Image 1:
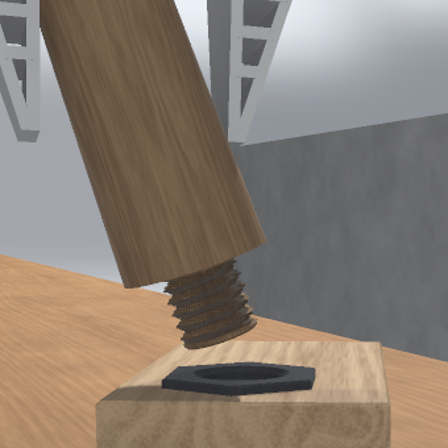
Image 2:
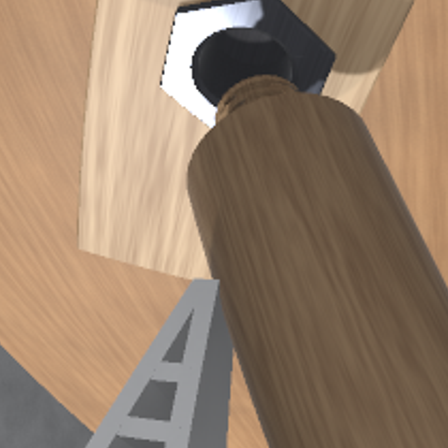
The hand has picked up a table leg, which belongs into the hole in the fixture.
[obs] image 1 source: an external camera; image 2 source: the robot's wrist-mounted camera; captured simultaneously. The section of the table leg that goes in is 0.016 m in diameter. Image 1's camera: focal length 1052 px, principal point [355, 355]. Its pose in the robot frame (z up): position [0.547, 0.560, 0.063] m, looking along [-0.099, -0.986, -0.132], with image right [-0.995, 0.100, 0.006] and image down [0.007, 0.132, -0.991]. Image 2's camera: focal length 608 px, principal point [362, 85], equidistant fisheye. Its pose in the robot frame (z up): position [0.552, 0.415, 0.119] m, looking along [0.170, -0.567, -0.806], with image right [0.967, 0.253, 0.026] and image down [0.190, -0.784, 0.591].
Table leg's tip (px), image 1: [221, 336]
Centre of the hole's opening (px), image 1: [241, 372]
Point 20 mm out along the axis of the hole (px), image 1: [240, 272]
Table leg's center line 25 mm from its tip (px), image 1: [179, 216]
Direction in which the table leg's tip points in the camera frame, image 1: [0.30, 0.93, 0.23]
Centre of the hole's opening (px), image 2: [243, 74]
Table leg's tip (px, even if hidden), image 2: [259, 111]
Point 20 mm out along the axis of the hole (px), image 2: [227, 149]
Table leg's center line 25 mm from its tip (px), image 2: [299, 216]
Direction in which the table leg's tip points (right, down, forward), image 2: [-0.35, -0.56, 0.75]
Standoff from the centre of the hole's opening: 7.2 mm
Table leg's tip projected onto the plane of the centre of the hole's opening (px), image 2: [263, 86]
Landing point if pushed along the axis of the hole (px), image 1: [221, 371]
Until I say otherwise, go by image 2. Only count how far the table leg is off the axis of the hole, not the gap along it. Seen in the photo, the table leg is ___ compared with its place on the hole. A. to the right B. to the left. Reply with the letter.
A
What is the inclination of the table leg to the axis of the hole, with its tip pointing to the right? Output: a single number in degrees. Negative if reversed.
-18
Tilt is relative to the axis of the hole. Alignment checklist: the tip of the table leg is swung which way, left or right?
left
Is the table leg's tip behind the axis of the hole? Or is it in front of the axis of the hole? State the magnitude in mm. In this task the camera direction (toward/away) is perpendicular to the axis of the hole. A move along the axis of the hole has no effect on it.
1.8 mm behind
